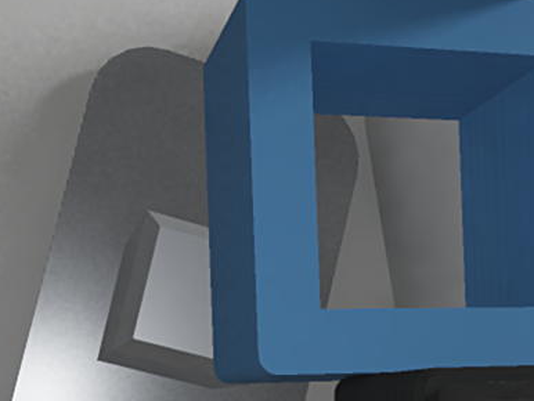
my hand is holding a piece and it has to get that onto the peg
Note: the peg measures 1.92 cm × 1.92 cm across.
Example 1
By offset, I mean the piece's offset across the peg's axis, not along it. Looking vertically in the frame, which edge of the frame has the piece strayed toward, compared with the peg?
The top edge

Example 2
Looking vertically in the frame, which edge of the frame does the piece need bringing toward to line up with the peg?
The bottom edge

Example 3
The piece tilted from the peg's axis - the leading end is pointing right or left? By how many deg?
0 degrees

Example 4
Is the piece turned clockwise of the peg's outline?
No.

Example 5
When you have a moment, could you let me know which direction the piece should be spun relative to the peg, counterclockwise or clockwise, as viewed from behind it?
Clockwise

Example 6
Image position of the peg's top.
[202, 297]

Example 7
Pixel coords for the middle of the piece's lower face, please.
[363, 222]

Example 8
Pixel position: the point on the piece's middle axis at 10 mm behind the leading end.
[401, 200]

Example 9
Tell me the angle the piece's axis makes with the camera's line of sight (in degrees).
21

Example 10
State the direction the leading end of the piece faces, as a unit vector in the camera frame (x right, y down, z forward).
[-0.27, 0.02, 0.96]

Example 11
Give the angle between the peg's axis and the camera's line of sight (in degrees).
11

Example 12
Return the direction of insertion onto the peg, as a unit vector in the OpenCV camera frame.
[-0.27, 0.01, 0.96]

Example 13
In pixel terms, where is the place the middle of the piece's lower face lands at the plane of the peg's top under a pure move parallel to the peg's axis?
[259, 279]
